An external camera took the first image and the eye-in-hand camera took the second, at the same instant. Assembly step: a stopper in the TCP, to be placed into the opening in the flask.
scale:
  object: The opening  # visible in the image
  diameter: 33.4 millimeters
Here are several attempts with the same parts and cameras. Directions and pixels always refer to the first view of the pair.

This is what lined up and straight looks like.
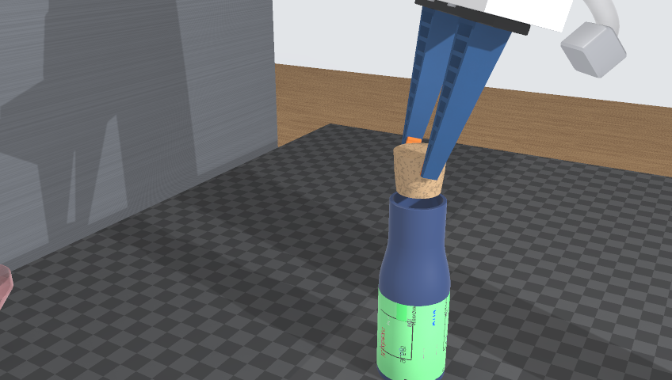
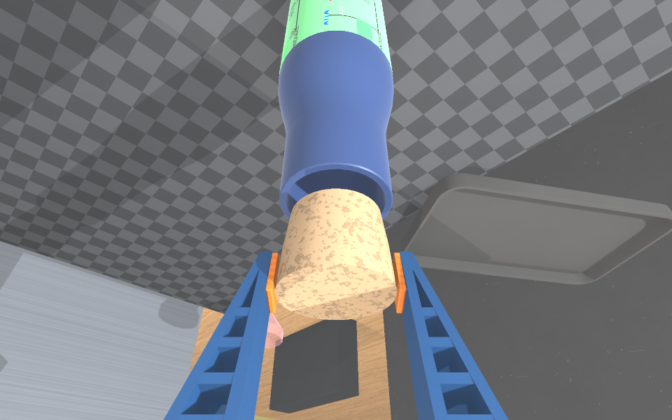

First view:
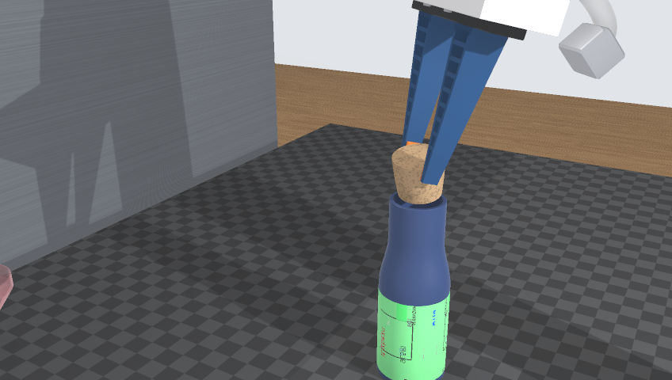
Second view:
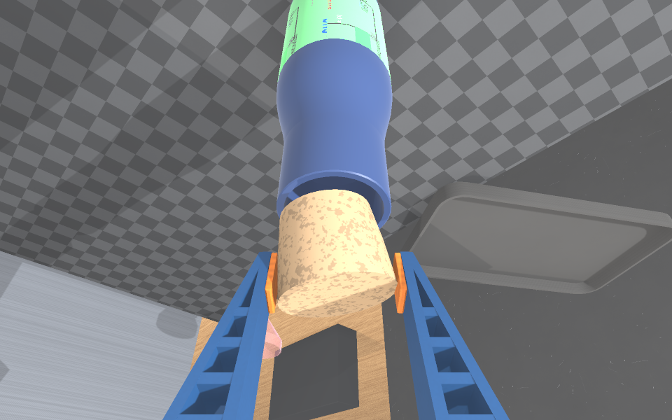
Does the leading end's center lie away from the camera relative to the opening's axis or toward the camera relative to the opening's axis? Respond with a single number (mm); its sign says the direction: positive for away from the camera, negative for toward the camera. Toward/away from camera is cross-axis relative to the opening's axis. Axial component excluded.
3.3
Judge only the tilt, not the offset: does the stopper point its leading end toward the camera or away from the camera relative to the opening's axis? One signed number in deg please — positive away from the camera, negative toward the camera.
11
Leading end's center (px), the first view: (419, 192)
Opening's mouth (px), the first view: (418, 198)

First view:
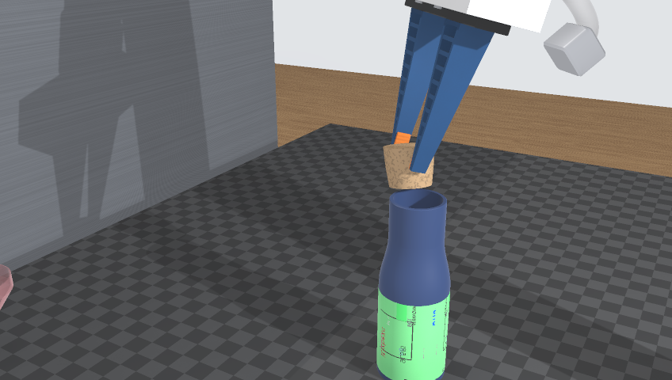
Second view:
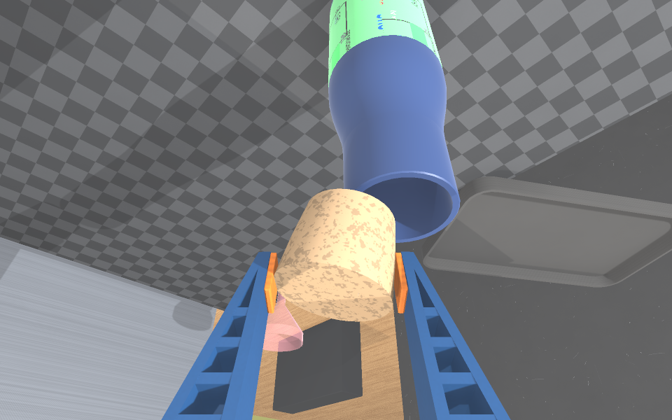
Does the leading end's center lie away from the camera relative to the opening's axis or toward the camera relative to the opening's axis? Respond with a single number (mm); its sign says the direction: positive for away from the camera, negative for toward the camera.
16.1
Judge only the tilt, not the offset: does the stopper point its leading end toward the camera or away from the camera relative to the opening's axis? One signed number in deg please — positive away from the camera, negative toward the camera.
-11
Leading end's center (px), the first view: (410, 185)
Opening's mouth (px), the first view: (418, 198)

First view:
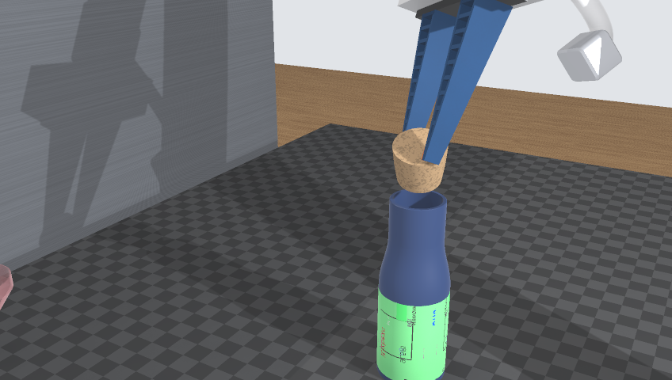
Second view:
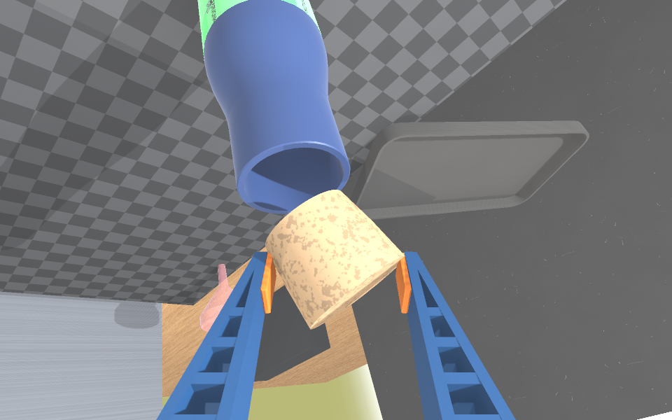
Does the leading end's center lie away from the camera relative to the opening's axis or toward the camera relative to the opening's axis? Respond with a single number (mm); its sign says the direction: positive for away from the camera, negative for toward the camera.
-0.3
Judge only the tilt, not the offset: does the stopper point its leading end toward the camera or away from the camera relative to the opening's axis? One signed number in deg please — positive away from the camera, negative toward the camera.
25
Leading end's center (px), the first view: (419, 177)
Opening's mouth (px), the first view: (418, 198)

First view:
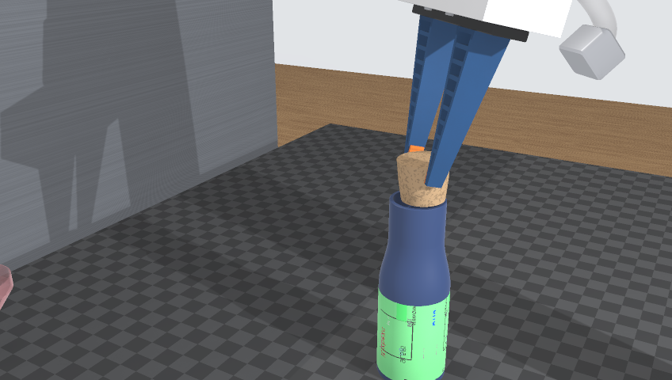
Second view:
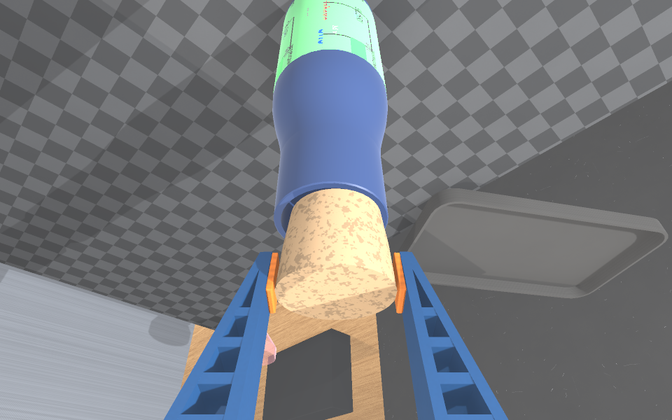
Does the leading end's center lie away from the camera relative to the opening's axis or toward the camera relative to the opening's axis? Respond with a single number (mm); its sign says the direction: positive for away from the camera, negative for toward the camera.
-0.4
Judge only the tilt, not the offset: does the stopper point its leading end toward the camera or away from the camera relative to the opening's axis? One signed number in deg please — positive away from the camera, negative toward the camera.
0
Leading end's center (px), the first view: (423, 198)
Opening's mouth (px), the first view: (418, 198)
